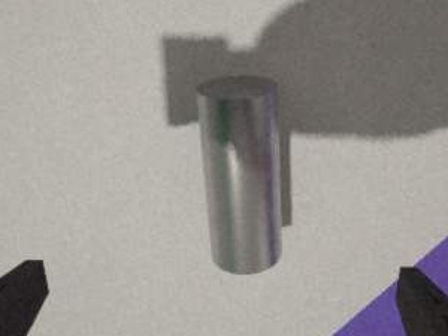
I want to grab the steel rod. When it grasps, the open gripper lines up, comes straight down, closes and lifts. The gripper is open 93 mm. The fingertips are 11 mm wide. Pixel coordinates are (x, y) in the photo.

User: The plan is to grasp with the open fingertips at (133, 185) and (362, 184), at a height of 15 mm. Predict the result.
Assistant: It's held firmly, and lifts cleanly.
